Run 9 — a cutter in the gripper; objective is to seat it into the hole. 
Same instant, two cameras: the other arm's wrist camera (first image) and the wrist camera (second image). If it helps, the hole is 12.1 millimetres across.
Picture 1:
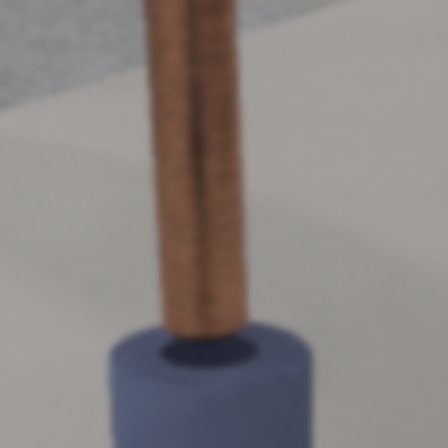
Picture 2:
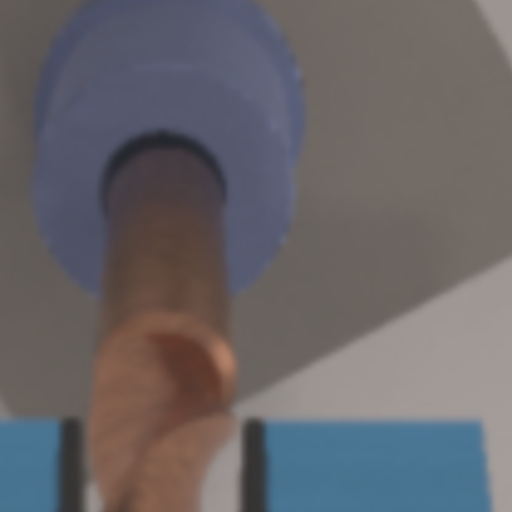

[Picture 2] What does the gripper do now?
It's lined up and straight, so guide it straight in.
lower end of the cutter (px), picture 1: [205, 329]
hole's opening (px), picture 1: [208, 350]
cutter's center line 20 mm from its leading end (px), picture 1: [198, 169]
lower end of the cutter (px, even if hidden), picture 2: [165, 199]
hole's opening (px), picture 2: [162, 192]
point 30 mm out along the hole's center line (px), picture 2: [152, 314]
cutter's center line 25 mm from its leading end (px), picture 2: [165, 299]
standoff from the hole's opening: 2.8 mm
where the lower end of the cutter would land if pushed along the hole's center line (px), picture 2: [166, 190]
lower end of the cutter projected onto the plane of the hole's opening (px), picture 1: [206, 351]
